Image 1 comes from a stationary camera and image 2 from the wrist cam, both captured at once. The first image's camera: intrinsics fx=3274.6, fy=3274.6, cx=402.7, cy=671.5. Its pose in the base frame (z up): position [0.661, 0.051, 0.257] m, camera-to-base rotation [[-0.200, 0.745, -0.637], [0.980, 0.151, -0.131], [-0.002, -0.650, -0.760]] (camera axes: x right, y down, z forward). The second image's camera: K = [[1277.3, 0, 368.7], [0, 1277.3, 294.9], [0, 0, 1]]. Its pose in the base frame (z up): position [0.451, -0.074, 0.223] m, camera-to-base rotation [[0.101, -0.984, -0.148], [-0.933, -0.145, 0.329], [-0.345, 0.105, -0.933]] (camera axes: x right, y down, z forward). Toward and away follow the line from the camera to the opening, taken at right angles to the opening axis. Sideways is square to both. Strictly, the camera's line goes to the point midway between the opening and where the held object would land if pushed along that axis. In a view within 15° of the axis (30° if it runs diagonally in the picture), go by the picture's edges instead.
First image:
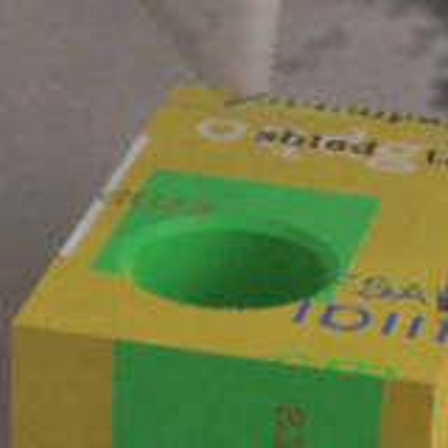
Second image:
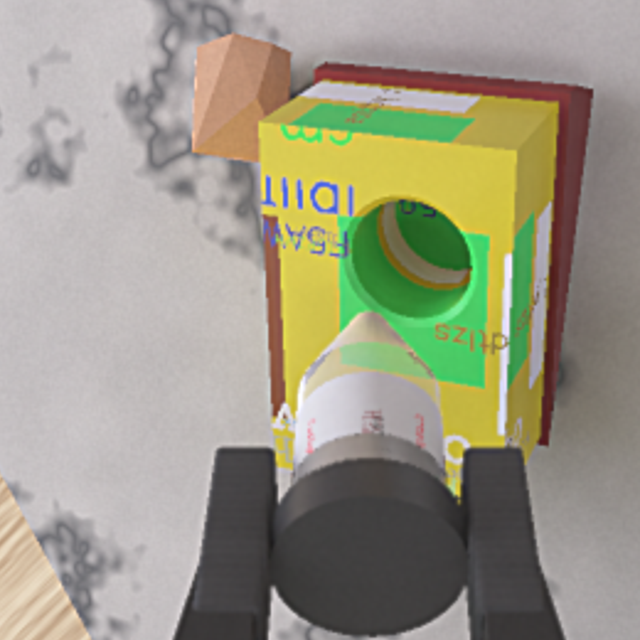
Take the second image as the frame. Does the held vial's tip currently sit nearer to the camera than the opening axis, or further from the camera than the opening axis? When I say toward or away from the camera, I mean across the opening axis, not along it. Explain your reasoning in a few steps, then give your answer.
The second image: tip at (369,324), opening at (408,262)
The first image: tip at (245,99), opening at (228,260)
Let g be the gap along the axis, d the offset away from the second image's camera, and s the offset to the right in the second image
s ≈ 1.7 mm
In the second image it looks 10.4 mm out along the axis: 0.5 g + 0.86 d - 0.01 s = 10.4
In the first image it looks 15.6 mm out along the axis: 0.9 g + 0.28 d + 0.32 s = 15.6
Solving: g = 15.8 mm, d = 2.9 mm
Answer: further
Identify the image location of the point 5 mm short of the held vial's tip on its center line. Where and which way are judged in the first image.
(231,49)
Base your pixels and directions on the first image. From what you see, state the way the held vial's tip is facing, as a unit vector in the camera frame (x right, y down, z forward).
[0.26, 0.91, 0.31]
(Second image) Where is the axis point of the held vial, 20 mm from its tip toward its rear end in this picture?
(369,413)
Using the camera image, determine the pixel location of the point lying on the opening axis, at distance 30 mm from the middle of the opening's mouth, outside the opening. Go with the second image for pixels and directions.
(333,347)
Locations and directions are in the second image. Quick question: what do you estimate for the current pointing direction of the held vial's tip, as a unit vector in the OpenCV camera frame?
[0.00, -0.56, 0.83]
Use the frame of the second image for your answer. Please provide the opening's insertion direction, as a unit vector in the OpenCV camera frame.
[0.36, -0.40, 0.84]
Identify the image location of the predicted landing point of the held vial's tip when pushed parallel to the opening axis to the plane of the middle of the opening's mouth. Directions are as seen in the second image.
(405,282)
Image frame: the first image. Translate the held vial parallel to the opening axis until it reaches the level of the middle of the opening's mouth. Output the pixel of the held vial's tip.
(240,247)
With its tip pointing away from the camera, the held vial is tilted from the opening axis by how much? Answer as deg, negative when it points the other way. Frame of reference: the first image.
-14
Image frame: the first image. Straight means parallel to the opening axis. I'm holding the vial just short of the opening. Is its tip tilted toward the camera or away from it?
Toward the camera.
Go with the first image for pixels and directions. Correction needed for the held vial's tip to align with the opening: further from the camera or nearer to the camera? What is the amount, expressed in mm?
3.1 mm nearer
